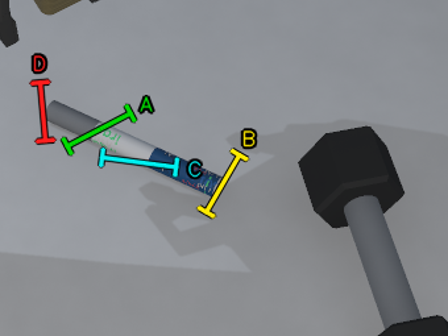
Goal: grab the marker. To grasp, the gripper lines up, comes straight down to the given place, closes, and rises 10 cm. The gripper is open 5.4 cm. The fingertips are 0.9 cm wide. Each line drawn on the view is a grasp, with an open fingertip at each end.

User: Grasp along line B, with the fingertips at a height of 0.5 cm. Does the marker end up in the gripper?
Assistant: Yes
